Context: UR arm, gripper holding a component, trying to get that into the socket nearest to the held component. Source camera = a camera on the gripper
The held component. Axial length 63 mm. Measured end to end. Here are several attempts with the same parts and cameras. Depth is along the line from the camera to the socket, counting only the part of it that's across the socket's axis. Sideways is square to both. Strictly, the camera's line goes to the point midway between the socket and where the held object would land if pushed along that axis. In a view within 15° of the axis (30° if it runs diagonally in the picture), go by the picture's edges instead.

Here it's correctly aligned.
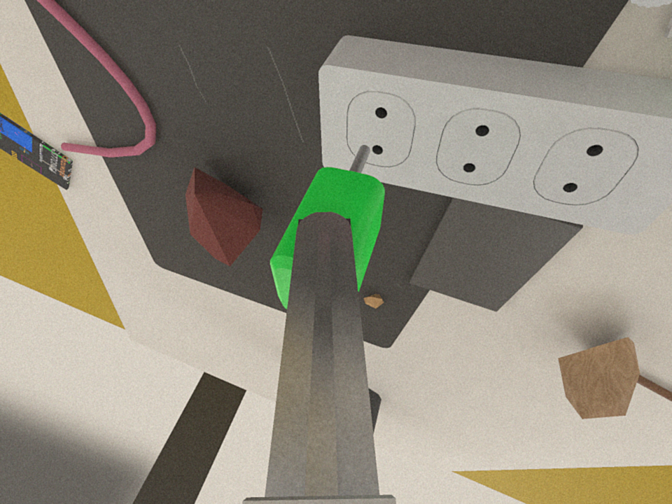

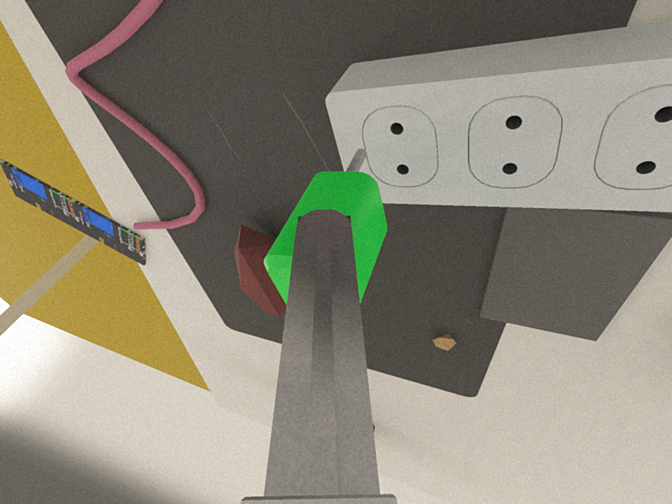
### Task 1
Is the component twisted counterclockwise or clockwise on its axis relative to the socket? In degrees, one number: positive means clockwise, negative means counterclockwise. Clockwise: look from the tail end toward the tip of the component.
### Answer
0
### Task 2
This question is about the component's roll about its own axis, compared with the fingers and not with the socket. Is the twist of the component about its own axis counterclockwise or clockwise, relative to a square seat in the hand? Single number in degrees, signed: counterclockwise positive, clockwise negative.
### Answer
+15
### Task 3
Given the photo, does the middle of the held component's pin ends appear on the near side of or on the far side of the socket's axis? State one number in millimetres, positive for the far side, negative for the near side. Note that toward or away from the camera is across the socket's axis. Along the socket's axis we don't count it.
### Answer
+8
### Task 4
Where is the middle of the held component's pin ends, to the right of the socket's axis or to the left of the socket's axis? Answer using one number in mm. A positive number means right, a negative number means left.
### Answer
-8

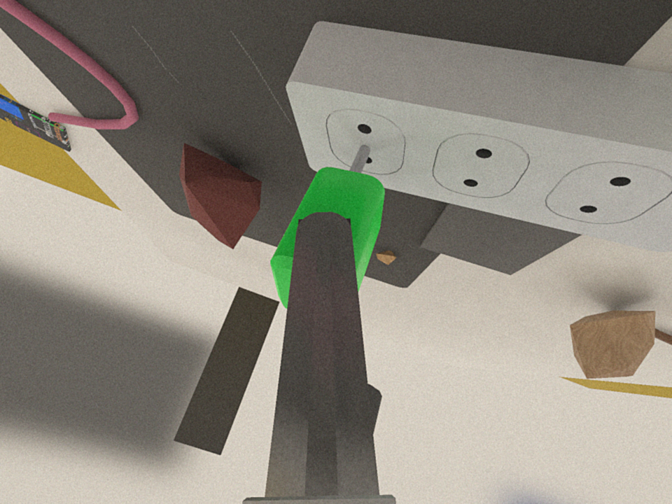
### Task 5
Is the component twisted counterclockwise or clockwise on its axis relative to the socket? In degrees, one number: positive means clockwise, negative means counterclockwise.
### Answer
0
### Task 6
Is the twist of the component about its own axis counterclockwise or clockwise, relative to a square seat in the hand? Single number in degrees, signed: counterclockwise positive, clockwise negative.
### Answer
0
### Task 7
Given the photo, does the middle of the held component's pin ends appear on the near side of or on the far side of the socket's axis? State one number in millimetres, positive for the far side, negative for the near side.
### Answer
+10
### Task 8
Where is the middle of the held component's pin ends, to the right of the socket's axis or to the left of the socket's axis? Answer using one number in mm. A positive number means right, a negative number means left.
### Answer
+3

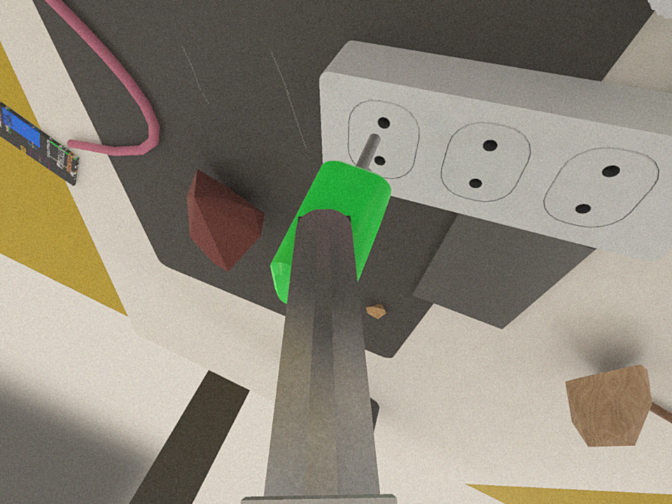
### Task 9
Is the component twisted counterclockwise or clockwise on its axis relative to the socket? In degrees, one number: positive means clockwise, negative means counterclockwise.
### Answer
+8
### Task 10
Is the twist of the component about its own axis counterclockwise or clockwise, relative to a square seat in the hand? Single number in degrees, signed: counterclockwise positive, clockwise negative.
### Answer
-8
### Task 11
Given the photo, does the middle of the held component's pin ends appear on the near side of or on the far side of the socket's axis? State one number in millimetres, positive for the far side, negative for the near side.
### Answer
-6

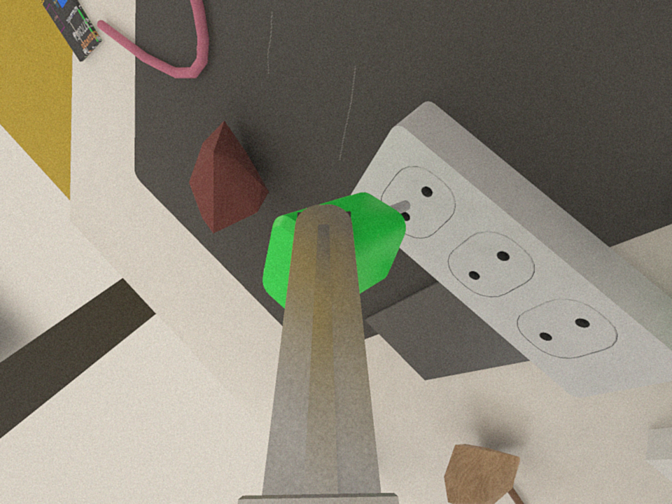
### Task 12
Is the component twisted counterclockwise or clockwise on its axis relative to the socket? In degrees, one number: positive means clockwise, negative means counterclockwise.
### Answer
-19
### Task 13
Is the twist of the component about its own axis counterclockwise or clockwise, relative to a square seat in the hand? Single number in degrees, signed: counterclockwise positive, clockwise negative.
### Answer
+1
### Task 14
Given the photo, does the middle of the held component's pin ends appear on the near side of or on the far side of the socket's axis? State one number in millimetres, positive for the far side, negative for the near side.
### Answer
0

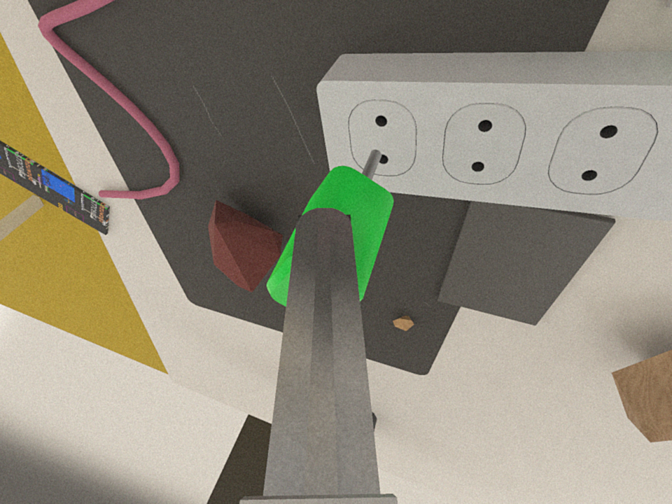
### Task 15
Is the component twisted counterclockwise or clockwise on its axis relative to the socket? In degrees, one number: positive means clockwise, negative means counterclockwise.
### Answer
+36
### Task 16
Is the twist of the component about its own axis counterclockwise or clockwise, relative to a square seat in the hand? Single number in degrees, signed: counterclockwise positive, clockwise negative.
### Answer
-28
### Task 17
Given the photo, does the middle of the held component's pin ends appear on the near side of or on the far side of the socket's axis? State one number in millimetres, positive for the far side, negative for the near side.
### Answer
-1
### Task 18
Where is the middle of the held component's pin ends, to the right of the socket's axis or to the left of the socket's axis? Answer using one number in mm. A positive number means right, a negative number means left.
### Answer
-2

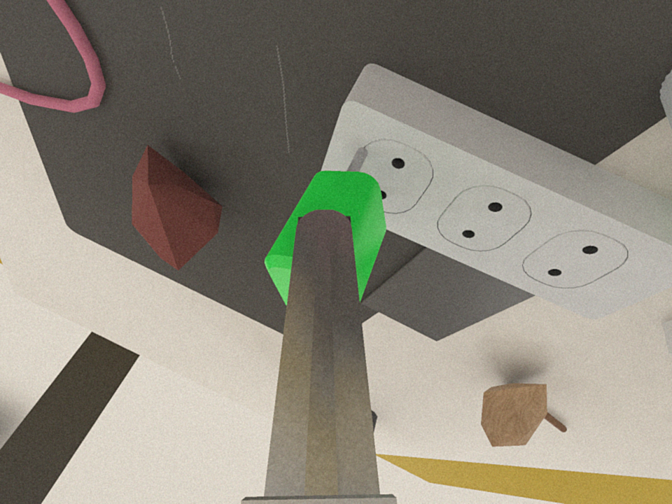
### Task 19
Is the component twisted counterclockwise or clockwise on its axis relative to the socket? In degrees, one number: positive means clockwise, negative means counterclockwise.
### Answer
-29
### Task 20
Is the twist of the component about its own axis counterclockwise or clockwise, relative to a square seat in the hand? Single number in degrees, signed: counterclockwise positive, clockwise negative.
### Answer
+13
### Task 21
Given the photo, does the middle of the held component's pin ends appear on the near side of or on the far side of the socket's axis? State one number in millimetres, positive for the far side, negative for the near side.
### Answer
0
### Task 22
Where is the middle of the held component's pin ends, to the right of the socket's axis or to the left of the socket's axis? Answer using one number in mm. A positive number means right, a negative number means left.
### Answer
-10

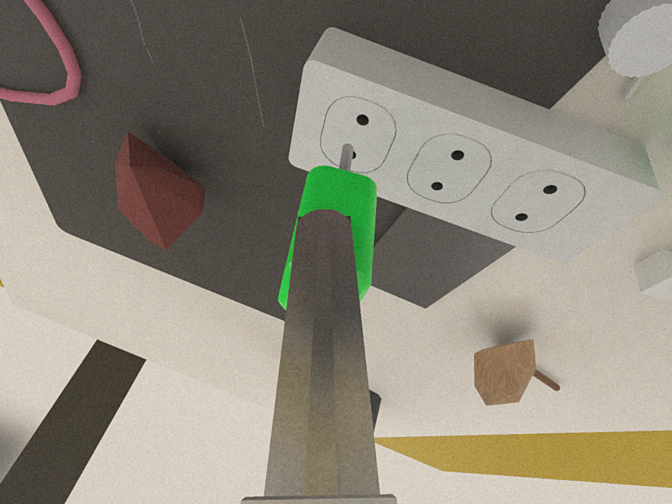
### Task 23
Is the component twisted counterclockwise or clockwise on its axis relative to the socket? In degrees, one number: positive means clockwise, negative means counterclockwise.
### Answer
0
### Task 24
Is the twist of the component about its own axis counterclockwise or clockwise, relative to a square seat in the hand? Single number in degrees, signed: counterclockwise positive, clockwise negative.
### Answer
-14
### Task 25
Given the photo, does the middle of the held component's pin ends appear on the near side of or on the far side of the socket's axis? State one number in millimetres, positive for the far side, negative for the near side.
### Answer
+3
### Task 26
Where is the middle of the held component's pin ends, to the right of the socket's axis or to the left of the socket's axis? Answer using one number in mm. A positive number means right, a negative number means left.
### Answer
-2
